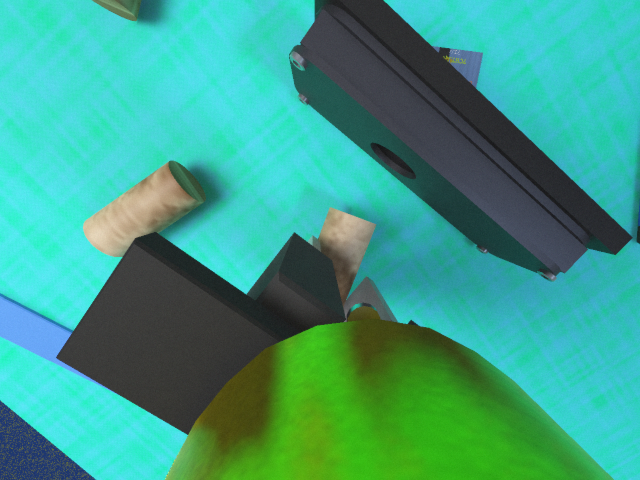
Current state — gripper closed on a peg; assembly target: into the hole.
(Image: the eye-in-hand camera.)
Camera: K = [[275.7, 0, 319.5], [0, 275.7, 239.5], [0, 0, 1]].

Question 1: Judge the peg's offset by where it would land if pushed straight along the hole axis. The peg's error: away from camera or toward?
Away from the camera.

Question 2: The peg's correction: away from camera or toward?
Toward the camera.

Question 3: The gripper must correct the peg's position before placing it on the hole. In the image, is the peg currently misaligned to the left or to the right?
To the right

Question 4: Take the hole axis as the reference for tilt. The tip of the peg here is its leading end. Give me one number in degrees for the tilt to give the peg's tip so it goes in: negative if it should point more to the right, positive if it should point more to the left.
-18°
